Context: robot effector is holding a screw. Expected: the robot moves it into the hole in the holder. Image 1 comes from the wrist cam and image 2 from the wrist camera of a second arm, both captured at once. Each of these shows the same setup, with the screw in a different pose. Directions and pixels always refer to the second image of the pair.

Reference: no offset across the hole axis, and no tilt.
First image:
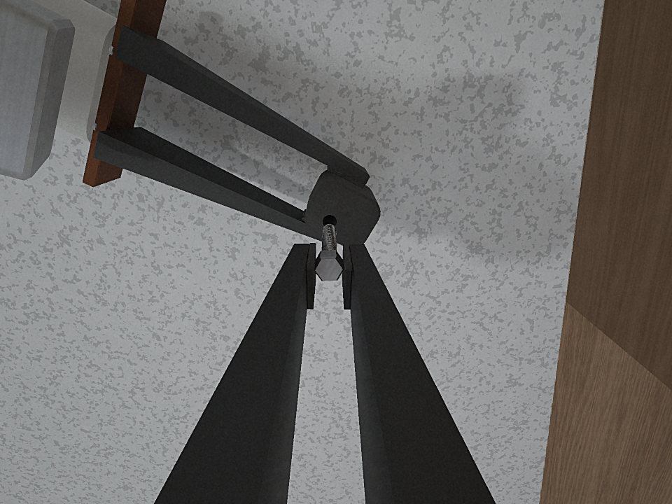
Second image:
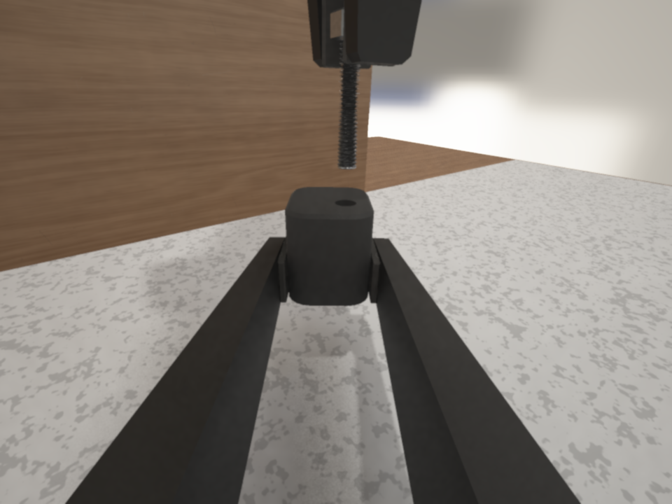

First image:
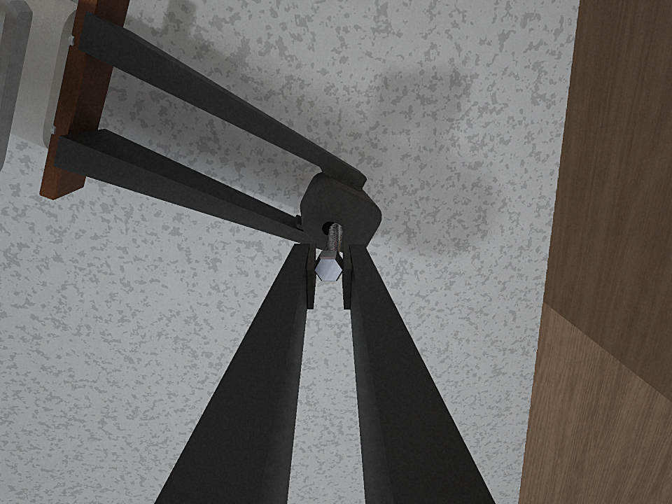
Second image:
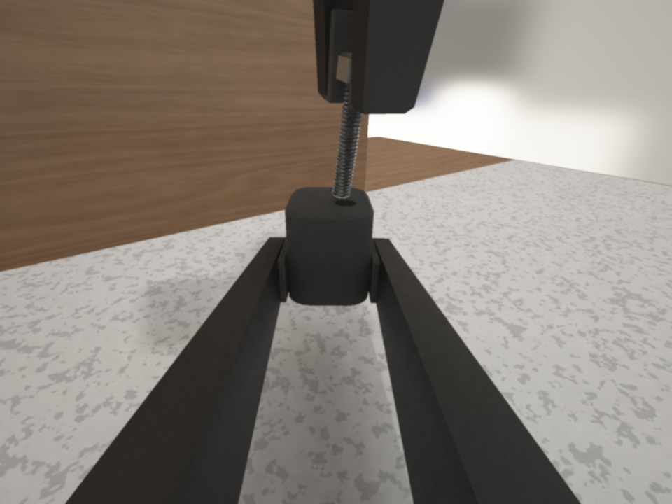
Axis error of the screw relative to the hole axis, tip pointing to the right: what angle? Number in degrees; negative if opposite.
-6
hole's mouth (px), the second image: [345, 202]
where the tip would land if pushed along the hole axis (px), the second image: [340, 200]

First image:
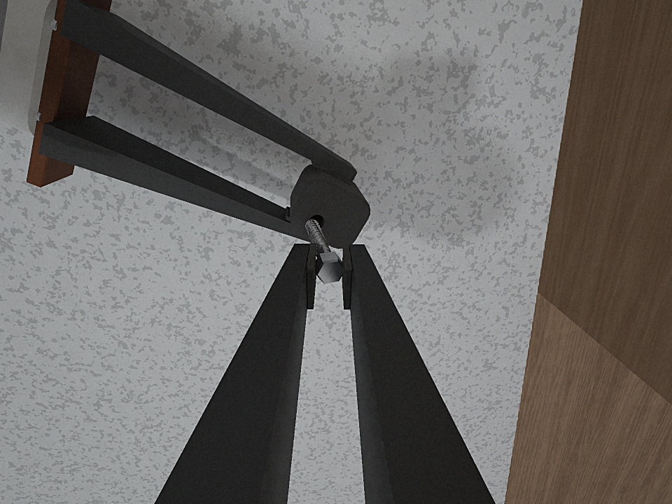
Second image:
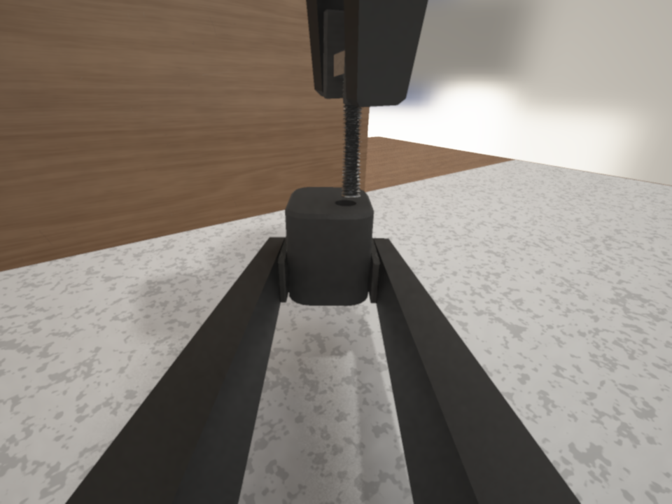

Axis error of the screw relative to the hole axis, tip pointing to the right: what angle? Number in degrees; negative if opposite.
1
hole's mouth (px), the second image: [345, 202]
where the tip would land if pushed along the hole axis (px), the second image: [350, 205]

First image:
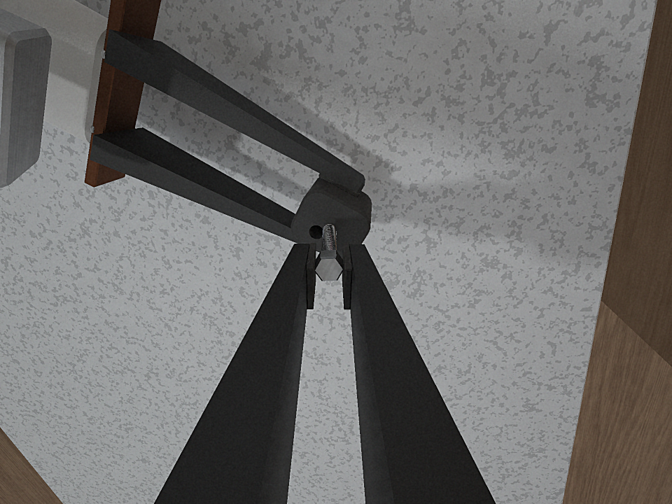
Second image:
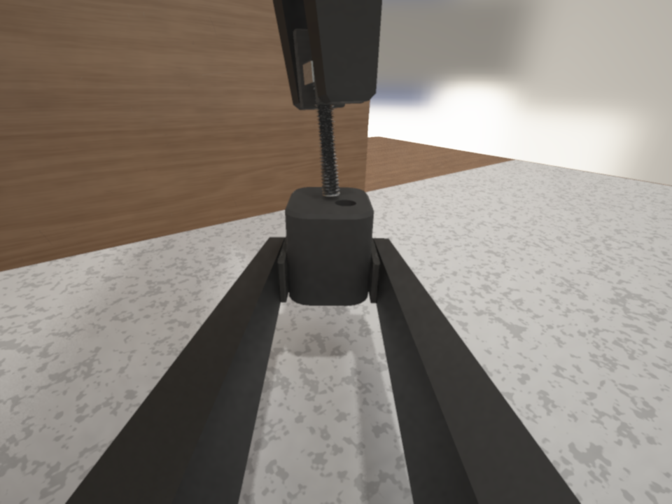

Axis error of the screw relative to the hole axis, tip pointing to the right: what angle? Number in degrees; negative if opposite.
5
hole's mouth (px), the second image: [345, 202]
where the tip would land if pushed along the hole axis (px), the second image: [331, 198]
